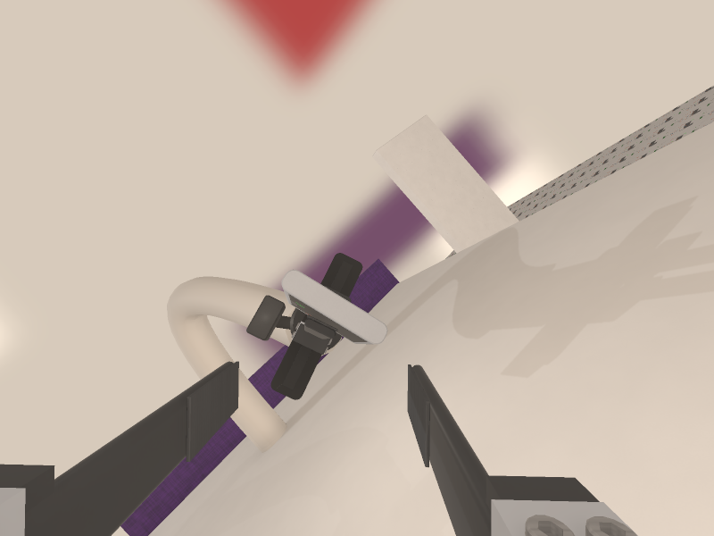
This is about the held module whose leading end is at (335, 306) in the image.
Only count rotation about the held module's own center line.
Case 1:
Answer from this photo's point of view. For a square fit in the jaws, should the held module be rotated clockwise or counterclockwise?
Counterclockwise
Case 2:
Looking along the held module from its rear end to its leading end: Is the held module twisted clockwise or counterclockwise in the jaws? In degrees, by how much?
Counterclockwise, 5°
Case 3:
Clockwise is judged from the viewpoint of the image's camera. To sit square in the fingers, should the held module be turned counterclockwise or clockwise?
Counterclockwise
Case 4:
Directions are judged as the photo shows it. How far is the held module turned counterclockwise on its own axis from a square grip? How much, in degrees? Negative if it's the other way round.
-5
